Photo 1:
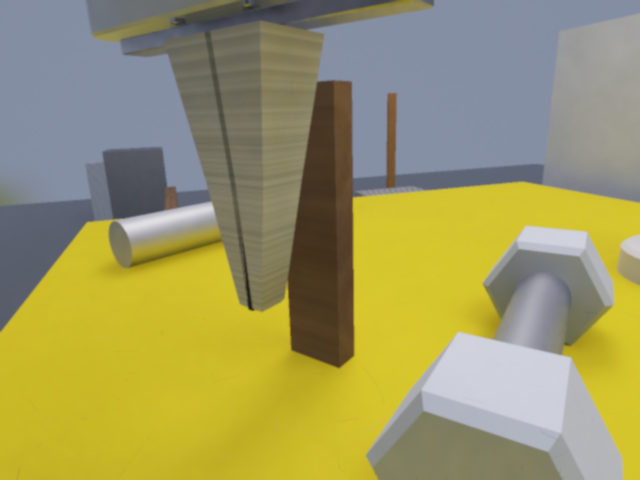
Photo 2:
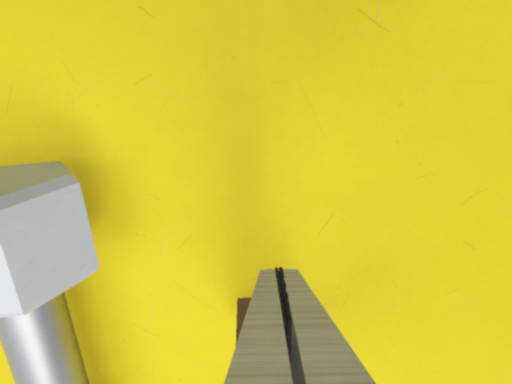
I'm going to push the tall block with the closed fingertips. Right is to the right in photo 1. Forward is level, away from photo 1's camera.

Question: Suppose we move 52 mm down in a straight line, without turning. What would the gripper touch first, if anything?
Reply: The table
